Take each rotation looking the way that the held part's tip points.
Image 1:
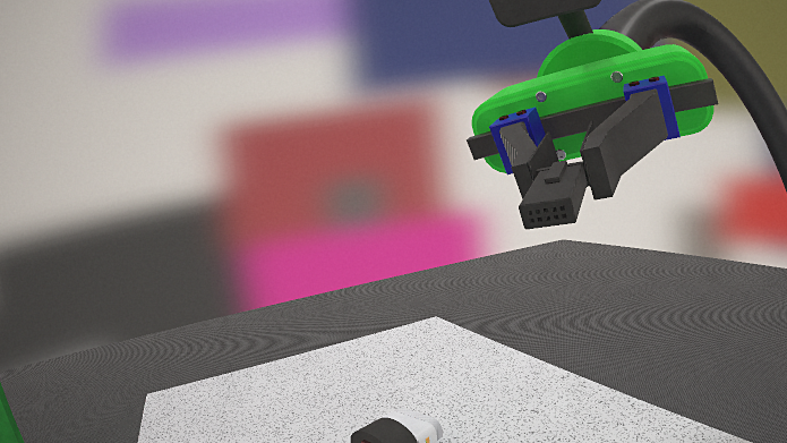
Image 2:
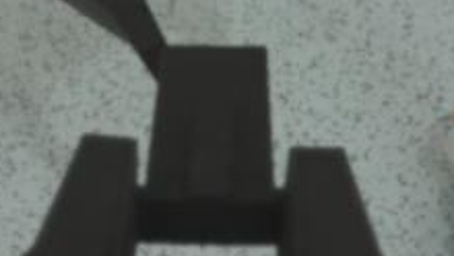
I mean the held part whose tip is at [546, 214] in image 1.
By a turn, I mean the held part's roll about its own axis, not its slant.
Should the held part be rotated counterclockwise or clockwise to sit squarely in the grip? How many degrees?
3° clockwise
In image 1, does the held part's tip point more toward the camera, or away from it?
Toward
